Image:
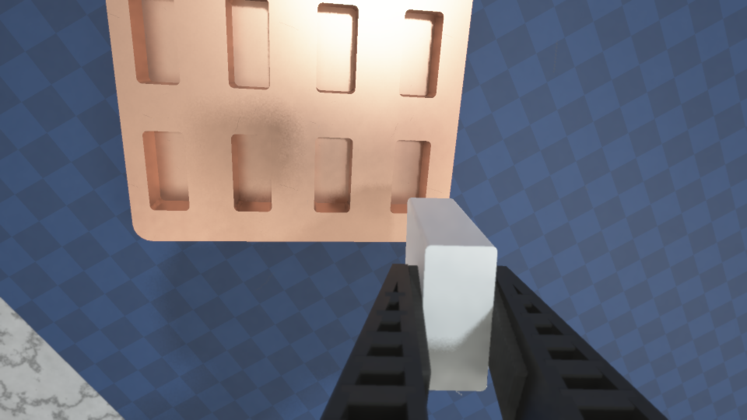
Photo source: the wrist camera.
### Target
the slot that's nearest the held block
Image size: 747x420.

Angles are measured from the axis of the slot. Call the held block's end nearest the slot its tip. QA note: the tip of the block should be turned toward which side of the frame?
Left

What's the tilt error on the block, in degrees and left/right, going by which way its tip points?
7° right

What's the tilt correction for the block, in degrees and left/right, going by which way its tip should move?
7° left

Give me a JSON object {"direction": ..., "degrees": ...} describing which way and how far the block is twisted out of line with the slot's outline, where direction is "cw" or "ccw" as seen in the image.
{"direction": "ccw", "degrees": 2}

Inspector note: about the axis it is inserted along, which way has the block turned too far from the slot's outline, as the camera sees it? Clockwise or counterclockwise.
counterclockwise

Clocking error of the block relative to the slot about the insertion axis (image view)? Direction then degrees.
CCW 2 deg

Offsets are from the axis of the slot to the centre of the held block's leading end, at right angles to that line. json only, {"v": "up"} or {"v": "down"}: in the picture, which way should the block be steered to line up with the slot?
{"v": "up"}

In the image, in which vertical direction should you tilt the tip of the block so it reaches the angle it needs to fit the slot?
Up

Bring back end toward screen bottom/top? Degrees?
Toward screen bottom, 7°

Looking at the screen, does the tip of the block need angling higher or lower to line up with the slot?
Higher

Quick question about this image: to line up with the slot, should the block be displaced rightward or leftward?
It should be displaced rightward.

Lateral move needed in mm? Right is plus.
7 mm

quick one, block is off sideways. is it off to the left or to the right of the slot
to the left
